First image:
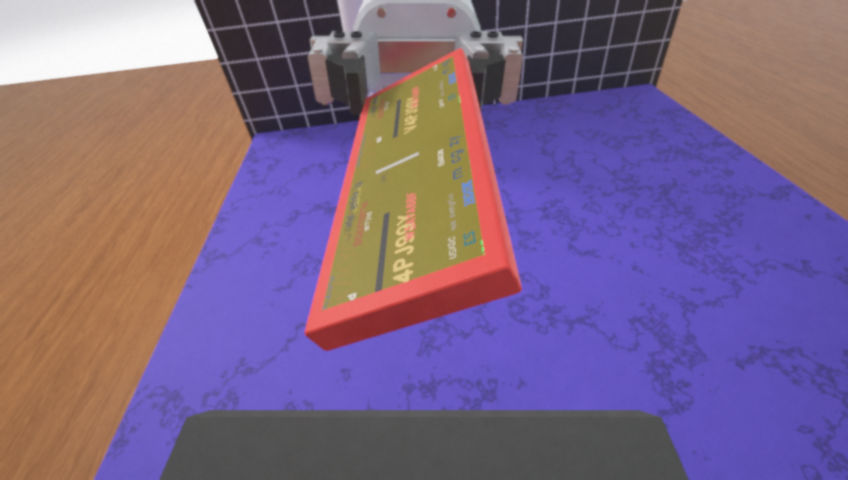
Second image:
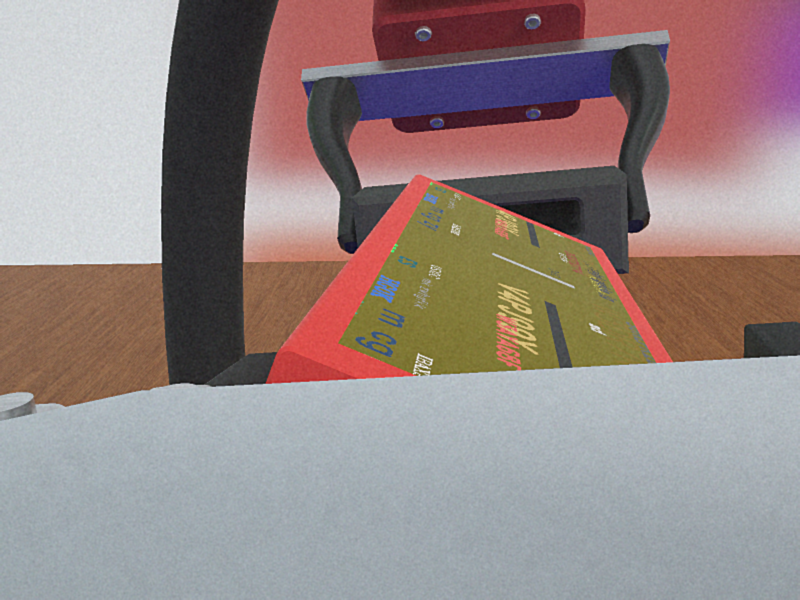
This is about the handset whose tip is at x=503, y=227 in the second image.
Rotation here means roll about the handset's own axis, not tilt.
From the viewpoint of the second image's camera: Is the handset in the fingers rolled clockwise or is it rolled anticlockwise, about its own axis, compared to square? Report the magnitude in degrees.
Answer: 27° clockwise

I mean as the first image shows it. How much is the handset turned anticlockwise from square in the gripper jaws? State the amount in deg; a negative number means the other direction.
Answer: 27

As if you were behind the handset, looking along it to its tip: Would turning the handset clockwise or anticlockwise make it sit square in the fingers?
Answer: anticlockwise

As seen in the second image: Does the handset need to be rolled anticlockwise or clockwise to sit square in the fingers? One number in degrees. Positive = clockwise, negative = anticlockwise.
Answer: -27
